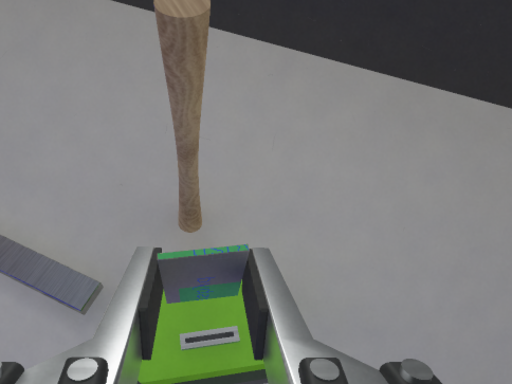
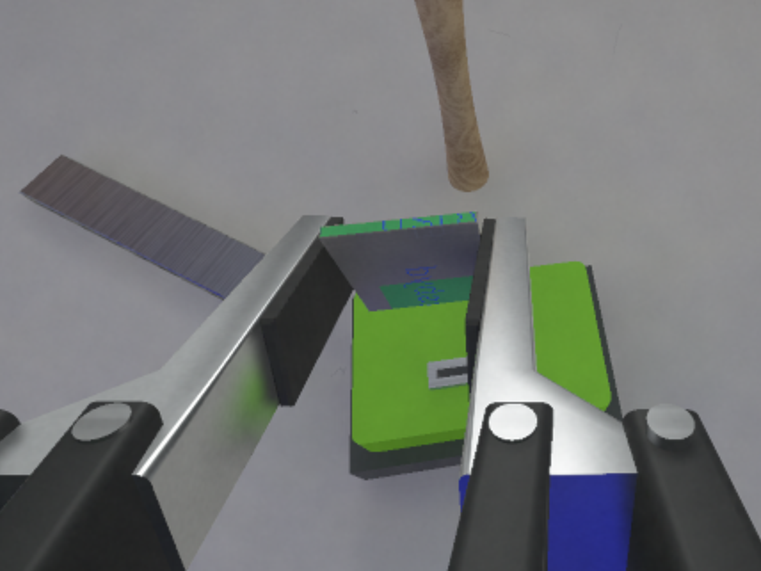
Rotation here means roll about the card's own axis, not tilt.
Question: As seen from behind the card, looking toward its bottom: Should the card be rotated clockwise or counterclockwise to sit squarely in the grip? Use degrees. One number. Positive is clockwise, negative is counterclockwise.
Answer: 7

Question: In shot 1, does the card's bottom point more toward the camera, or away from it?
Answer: away
